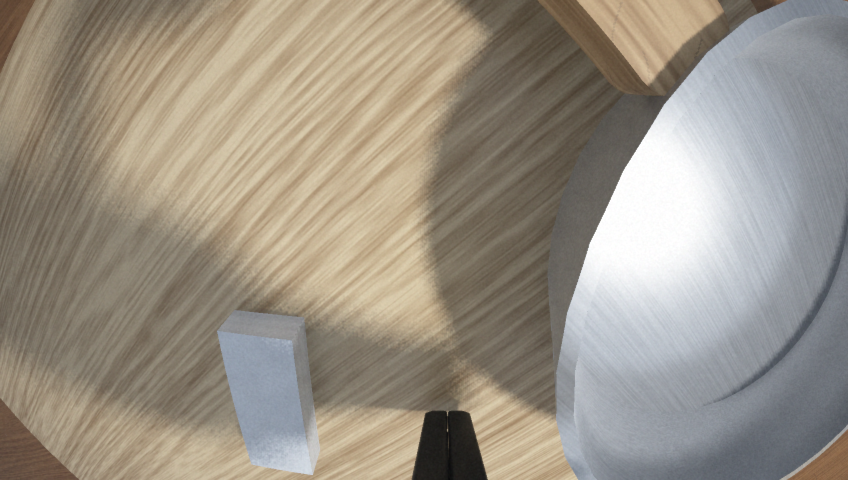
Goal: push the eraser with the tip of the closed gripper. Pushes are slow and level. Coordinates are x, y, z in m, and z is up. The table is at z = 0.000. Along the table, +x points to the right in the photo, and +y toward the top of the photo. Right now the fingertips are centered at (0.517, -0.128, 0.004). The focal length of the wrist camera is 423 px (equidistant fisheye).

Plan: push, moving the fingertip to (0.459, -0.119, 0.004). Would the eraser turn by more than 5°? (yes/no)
yes
